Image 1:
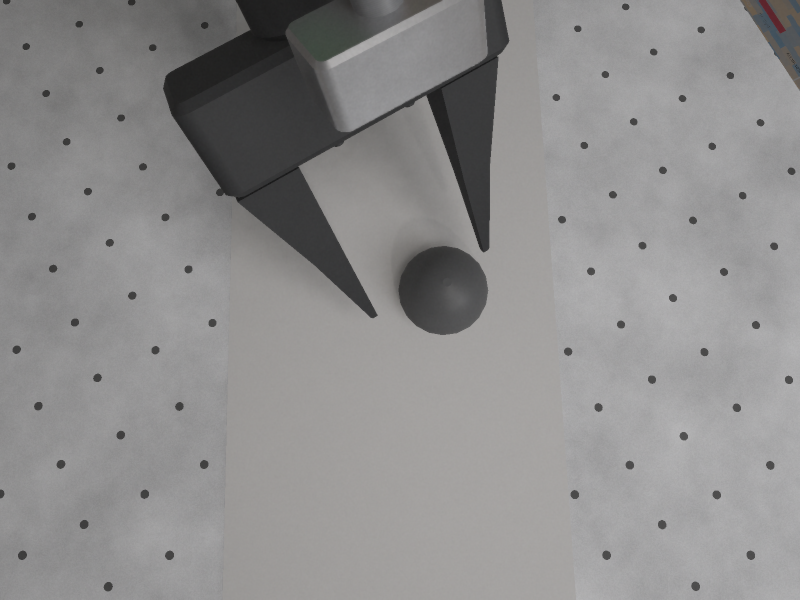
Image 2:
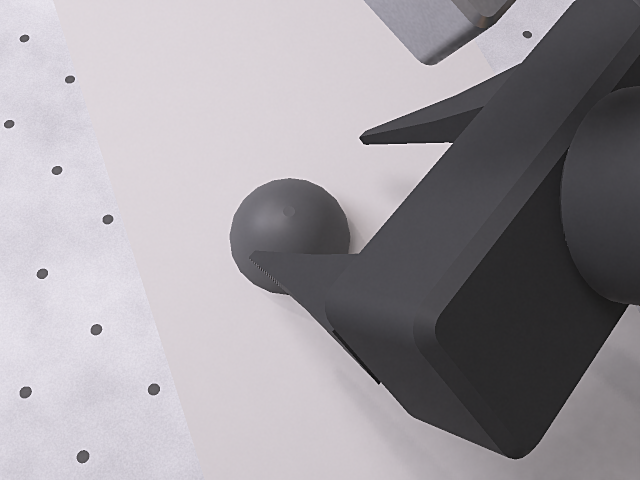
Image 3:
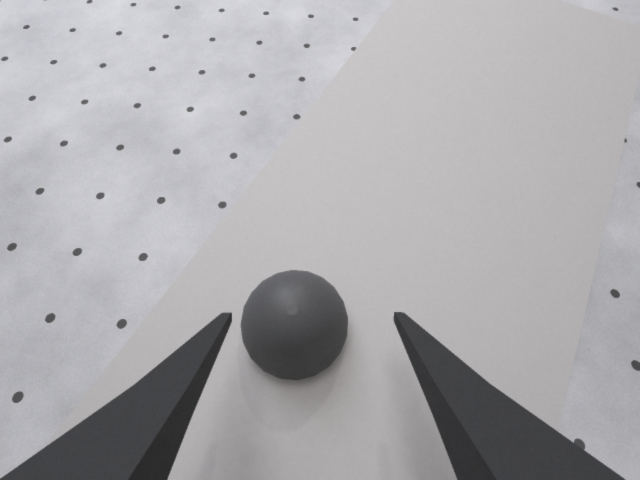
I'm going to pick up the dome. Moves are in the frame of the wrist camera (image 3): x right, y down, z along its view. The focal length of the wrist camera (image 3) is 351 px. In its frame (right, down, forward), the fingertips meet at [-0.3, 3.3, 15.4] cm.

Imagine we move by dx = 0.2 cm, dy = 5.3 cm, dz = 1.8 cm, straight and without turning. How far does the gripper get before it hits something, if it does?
About 4.9 cm

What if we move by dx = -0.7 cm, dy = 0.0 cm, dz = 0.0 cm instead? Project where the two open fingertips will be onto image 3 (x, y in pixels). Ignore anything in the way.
[216, 316] and [378, 315]

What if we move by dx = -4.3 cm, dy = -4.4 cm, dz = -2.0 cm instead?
[105, 213] and [293, 213]
